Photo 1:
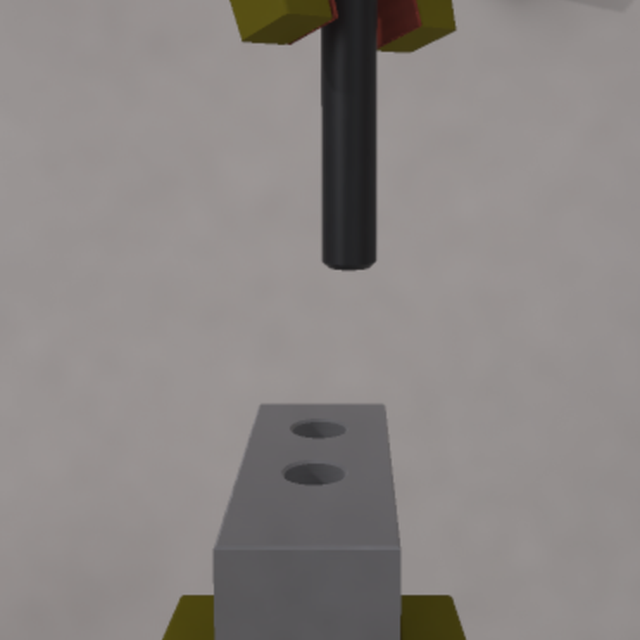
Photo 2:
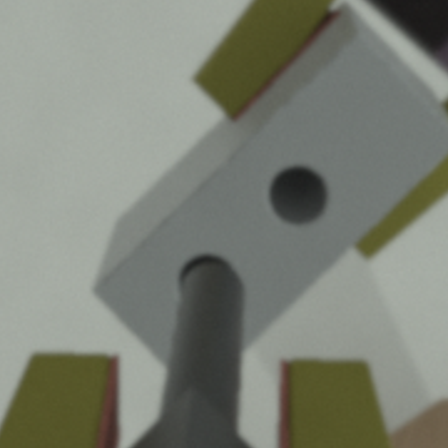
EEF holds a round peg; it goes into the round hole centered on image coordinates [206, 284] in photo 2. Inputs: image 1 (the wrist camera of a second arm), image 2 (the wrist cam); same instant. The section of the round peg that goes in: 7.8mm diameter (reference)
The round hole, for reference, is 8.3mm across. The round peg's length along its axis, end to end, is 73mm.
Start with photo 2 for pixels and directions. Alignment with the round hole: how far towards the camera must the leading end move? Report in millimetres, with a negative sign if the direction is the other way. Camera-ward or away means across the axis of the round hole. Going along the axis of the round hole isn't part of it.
-8
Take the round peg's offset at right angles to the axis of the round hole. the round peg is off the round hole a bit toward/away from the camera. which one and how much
toward, 8 mm
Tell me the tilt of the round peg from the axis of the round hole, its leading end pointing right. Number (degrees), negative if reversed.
0
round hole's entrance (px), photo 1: (319, 428)
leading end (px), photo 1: (349, 266)
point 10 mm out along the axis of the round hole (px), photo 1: (319, 364)
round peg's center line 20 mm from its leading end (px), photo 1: (349, 126)
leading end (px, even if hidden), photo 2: (213, 292)
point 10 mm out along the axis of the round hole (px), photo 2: (203, 310)
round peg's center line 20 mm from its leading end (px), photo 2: (205, 359)
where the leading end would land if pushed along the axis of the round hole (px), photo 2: (220, 225)
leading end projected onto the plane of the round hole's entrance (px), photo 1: (349, 444)
